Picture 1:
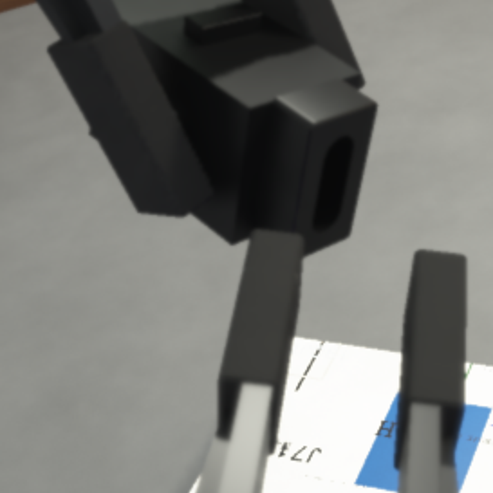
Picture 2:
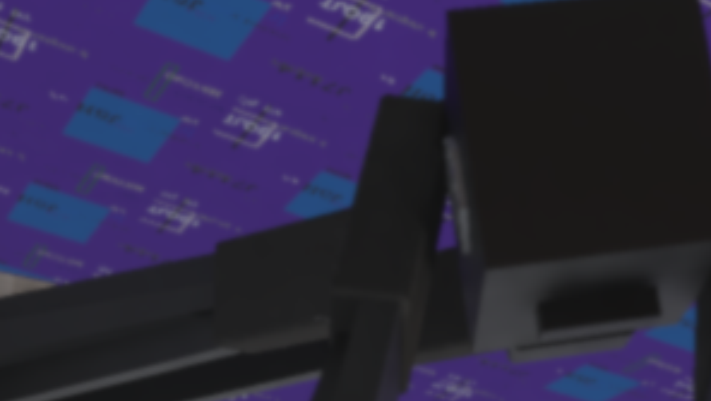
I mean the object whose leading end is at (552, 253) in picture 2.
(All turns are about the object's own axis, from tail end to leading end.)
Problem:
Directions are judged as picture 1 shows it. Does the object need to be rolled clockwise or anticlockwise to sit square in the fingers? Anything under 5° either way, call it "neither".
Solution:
anticlockwise
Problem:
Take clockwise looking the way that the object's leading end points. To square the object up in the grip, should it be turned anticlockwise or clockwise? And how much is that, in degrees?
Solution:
clockwise, 16°
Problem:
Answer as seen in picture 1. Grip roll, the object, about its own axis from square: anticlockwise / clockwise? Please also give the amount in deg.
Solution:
clockwise, 16°
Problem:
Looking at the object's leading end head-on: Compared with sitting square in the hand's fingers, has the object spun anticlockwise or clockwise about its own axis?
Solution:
clockwise
